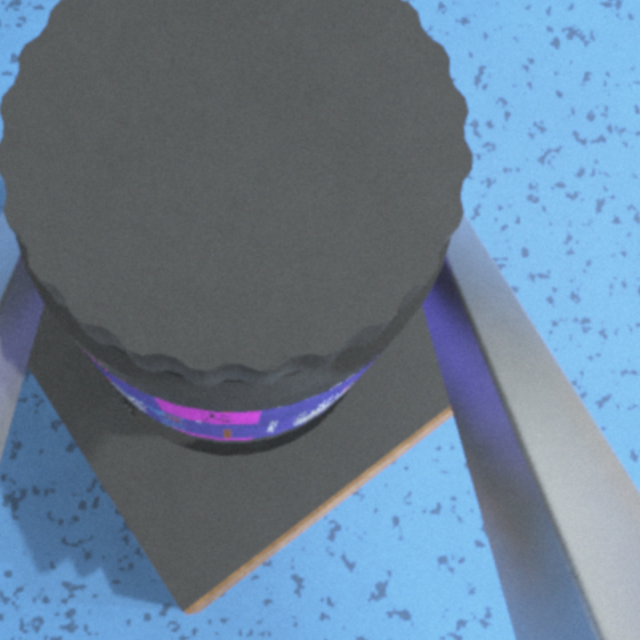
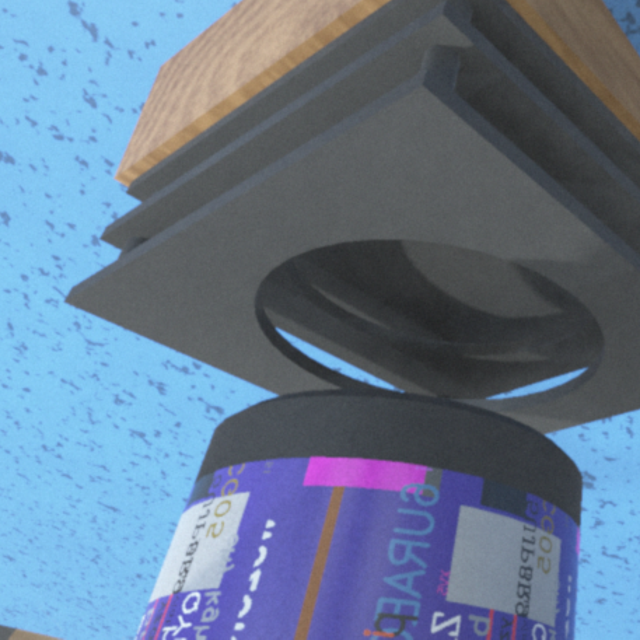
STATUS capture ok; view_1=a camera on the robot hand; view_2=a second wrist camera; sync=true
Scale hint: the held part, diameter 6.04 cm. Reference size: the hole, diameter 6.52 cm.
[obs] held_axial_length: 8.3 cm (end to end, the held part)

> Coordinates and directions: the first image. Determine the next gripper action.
It's lined up and straight, so guide it straight in.
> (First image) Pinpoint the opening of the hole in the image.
[231, 313]
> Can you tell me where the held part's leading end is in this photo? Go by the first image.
[232, 296]
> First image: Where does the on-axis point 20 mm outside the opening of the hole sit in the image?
[231, 293]
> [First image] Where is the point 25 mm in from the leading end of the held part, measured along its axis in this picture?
[232, 263]
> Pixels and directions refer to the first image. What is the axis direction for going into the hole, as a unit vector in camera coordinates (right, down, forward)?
[0.00, 0.33, 0.94]
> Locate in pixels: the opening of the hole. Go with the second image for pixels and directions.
[434, 341]
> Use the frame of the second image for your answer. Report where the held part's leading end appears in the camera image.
[406, 462]
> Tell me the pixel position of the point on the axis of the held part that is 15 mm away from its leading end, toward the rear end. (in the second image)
[386, 555]
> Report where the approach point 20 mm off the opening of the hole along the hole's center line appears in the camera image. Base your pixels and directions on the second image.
[414, 442]
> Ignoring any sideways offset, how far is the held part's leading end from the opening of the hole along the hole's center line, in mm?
24.0 mm
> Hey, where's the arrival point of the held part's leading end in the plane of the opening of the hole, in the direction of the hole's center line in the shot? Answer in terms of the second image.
[431, 337]
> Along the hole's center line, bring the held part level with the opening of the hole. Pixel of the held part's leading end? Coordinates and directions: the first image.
[232, 320]
